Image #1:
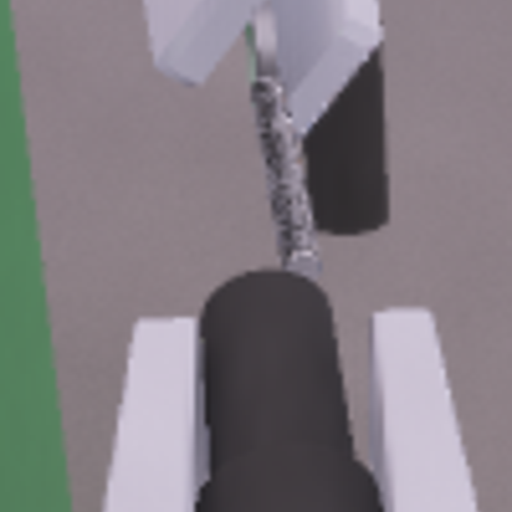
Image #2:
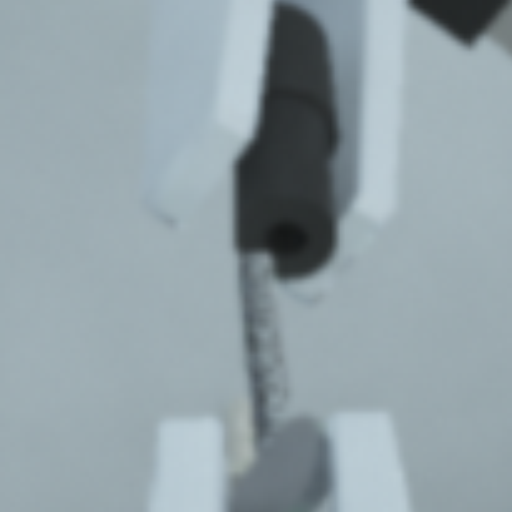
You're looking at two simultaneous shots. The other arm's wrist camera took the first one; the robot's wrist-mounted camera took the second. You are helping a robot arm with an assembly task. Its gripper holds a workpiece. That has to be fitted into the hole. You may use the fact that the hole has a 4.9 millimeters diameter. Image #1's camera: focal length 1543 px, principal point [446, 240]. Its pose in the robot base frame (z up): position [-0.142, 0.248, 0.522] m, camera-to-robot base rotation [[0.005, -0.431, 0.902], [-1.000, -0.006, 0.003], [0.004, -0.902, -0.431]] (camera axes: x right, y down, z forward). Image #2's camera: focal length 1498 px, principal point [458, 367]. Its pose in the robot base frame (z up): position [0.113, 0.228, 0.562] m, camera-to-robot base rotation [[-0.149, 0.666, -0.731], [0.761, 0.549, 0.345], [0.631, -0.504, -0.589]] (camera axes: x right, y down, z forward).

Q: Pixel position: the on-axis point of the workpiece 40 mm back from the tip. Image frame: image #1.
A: [258, 46]

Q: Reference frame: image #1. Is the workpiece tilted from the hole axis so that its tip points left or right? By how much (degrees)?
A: right, 2 degrees

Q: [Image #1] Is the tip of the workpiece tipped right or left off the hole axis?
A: right

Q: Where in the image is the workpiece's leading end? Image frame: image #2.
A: [255, 266]

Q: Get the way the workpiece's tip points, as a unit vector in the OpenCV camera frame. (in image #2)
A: [-0.17, -0.62, 0.77]

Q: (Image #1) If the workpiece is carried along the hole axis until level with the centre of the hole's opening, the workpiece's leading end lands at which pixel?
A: [310, 322]

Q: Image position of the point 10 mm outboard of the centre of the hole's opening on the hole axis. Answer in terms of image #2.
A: [289, 290]

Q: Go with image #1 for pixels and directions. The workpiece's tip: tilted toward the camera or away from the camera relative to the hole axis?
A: away

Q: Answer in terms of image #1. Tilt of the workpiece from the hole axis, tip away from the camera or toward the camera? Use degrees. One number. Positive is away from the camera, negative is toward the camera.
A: 2

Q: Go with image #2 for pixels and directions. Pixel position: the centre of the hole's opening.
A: [286, 239]

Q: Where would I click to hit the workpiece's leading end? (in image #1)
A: [302, 270]

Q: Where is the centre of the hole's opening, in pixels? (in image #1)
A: [266, 320]

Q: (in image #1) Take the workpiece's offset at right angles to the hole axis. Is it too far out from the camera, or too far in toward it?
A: Too far out from the camera, 1.0 mm.

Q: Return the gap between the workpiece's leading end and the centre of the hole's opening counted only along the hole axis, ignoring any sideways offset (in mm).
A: 7.7 mm

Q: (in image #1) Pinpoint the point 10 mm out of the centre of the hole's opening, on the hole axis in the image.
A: [259, 252]

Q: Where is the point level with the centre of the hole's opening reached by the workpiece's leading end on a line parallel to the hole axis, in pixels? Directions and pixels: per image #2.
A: [254, 227]

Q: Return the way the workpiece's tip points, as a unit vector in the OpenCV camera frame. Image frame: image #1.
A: [0.20, 0.63, -0.75]
